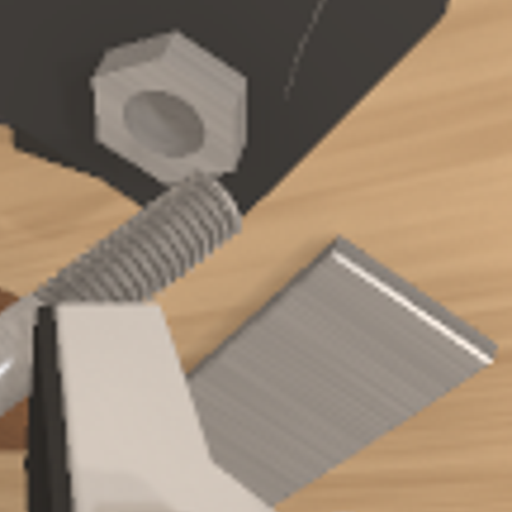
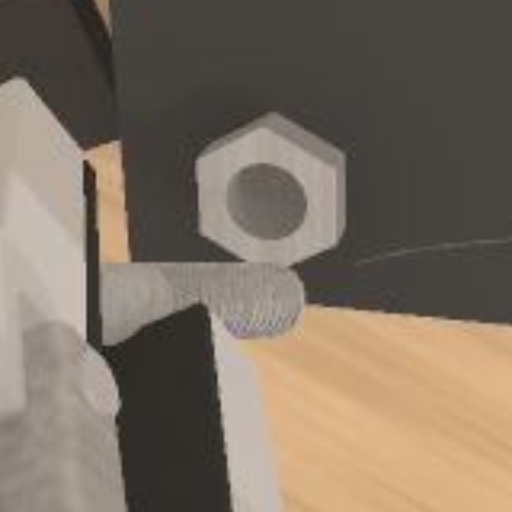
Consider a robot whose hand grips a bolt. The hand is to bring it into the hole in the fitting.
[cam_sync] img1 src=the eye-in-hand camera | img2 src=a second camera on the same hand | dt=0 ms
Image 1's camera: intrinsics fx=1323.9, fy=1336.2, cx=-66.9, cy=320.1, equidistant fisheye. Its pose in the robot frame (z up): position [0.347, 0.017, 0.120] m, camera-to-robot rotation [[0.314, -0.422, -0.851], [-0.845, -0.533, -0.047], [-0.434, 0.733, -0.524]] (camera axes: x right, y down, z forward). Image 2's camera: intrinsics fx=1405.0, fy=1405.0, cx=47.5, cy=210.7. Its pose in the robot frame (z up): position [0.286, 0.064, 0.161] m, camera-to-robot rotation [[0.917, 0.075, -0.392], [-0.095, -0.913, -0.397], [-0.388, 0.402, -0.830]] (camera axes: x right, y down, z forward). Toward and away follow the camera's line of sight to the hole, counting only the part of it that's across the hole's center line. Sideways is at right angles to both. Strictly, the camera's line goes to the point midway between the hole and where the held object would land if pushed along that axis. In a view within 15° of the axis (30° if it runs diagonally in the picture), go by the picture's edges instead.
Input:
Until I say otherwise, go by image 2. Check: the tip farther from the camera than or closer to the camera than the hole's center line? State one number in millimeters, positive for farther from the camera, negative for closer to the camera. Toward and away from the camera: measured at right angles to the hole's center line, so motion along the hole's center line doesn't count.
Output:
5.4

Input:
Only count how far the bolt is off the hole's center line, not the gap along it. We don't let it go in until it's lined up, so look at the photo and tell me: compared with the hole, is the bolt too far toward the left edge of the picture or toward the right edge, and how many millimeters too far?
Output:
Toward the right edge, 6.4 mm

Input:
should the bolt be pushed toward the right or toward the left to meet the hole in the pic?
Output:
toward the left
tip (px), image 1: [217, 200]
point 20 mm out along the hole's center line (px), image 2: [212, 283]
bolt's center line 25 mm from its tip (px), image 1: [19, 350]
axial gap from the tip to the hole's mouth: 7.5 mm
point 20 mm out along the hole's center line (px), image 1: [94, 261]
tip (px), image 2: [276, 299]
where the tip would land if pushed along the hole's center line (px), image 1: [238, 151]
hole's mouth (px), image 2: [265, 202]
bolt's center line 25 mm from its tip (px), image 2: [116, 303]

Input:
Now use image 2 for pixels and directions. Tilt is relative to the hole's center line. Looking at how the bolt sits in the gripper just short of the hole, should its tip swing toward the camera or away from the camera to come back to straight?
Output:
Its tip should swing 9° toward the camera.

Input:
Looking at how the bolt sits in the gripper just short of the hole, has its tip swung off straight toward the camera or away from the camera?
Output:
Its tip has swung 9° away from the camera.

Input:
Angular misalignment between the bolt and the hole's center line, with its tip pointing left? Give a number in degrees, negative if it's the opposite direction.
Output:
-31

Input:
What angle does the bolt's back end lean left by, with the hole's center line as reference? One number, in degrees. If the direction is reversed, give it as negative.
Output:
31
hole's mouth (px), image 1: [163, 124]
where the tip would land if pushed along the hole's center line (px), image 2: [293, 269]
